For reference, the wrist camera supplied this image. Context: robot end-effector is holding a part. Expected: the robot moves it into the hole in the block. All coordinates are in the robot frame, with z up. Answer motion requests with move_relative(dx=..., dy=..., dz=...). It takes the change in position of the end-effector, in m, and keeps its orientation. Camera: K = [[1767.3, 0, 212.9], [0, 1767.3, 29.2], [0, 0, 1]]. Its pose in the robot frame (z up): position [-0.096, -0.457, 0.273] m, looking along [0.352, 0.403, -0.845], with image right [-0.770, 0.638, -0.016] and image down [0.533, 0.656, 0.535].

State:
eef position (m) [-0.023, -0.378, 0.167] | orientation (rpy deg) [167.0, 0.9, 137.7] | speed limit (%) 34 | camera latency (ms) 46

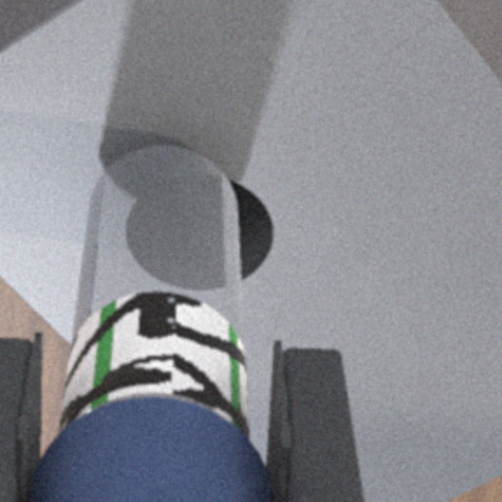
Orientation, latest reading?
[167.0, 0.9, 137.7]

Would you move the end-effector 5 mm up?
move_relative(dx=0.000, dy=0.000, dz=0.005)

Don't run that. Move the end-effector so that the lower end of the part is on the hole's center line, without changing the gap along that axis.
move_relative(dx=0.001, dy=0.007, dz=0.000)
